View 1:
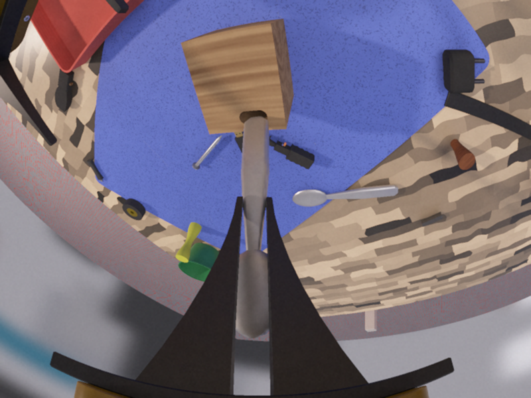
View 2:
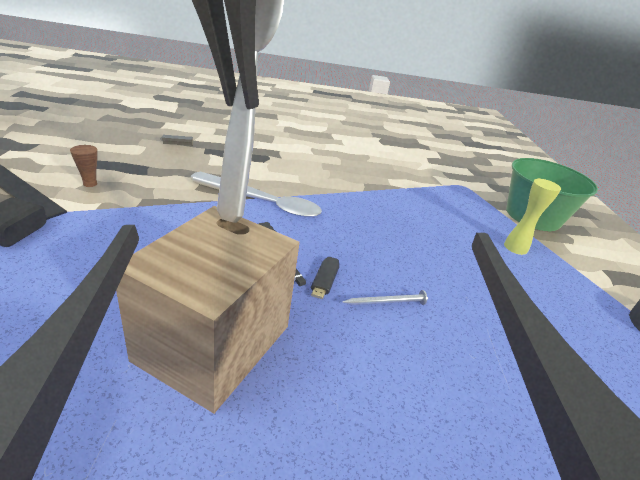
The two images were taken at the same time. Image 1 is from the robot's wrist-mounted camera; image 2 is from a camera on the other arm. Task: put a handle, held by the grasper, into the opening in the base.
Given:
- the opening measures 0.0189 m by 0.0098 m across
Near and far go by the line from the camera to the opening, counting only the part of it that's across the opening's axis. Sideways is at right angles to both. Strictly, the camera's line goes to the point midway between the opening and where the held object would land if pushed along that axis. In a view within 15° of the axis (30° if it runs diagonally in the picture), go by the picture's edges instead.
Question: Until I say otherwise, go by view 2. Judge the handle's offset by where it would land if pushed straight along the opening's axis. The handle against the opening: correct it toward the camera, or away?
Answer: toward the camera
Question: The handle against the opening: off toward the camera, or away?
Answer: away
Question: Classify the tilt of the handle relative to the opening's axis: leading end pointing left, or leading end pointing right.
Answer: left
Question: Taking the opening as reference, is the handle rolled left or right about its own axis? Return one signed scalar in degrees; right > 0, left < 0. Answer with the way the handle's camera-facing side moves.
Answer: -1.2
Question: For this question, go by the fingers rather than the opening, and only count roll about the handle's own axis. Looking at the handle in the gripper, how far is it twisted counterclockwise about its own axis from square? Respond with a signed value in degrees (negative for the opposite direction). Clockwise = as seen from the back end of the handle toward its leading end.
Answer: +12.4
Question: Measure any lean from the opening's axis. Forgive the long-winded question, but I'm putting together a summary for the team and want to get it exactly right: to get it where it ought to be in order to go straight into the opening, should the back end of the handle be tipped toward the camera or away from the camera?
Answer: Toward
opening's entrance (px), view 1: [253, 117]
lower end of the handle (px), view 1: [256, 118]
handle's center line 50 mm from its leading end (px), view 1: [254, 187]
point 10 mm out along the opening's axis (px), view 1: [249, 124]
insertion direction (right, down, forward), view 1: [0.19, -0.72, 0.66]
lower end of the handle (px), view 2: [229, 220]
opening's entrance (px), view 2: [233, 226]
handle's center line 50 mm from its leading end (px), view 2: [241, 122]
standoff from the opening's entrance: 2.6 mm
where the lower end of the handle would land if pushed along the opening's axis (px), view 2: [228, 224]
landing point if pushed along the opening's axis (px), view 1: [257, 117]
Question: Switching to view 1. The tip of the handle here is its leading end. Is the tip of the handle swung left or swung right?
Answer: It's swung left.
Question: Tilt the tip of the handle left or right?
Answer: Right
